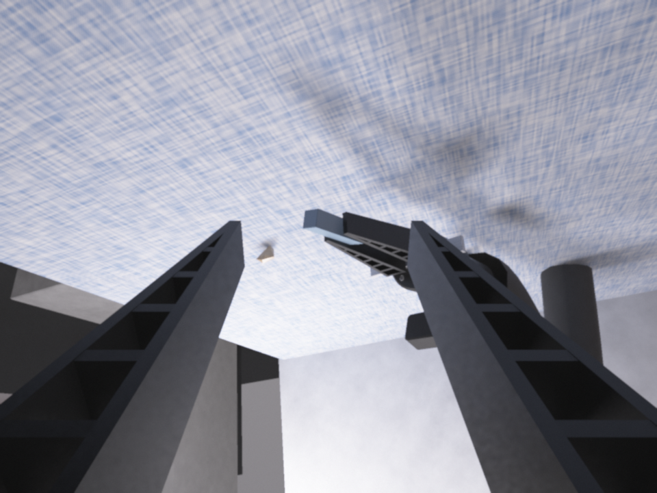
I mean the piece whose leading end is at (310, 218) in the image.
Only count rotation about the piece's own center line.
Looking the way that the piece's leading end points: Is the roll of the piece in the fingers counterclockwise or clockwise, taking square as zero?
Counterclockwise
